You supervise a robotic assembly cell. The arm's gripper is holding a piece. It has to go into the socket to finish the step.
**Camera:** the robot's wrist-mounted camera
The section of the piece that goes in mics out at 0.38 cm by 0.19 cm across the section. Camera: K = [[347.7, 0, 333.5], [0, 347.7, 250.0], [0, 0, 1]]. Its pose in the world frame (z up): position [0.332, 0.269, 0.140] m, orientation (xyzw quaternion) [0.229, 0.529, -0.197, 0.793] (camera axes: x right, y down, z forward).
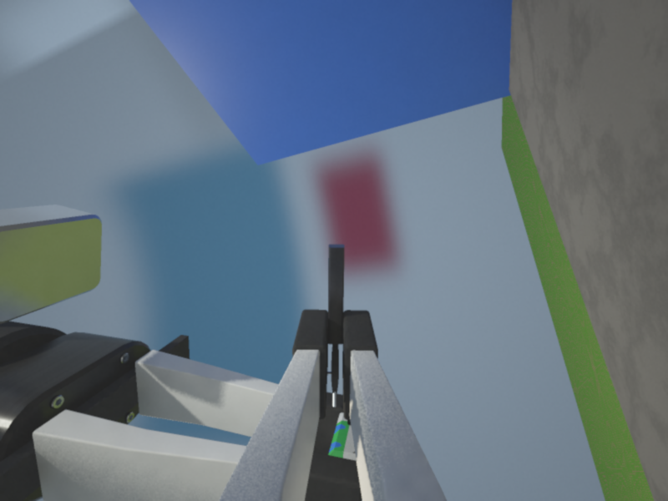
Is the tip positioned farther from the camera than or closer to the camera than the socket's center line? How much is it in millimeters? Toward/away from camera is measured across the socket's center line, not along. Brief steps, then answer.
Tip at (334, 404), socket at (350, 421)
Gap along the axis ≈ 2.6 mm
Pushed straight in, it lands at (334, 409)
Its miss has a component of 11.0 px farther from the camera
Scale that way ≈ 1.66 px/mm
Offset = 11.0 / 1.66 = 6.6 mm
So: 6.6 mm farther
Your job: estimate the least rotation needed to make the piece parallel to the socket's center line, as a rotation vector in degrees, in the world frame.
[0, 0, 0]
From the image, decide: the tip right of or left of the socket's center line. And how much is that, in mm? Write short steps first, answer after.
Tip at (334, 404), socket at (350, 421)
Gap along the axis ≈ 2.6 mm
Pushed straight in, it lands at (334, 409)
Its miss has a component of 16.1 px left
Scale that way ≈ 2.47 px/mm
Offset = 16.1 / 2.47 = 6.5 mm
So: 6.5 mm left
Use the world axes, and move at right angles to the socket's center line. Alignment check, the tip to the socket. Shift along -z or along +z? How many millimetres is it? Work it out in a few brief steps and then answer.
Move right ≈ 6.5 mm, along [0.35, -0.04, -0.94]
Move farther from the camera ≈ -6.6 mm, along [0.63, -0.73, 0.26]
z: 6.5 × -0.94 + -6.6 × 0.26 = -7.8 mm
So: 7.8 mm -z
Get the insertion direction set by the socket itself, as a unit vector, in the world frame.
[0.70, 0.68, 0.23]
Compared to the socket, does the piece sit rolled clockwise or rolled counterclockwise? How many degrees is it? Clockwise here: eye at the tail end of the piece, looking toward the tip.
Hard to tell from this view: somewhere between 12 degrees clockwise and 23 degrees counterclockwise. A closer look or another angle would help.
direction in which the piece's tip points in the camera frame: [-0.01, 0.98, 0.21]
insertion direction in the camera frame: [-0.01, 0.98, 0.21]
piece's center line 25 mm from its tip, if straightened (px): (335, 348)
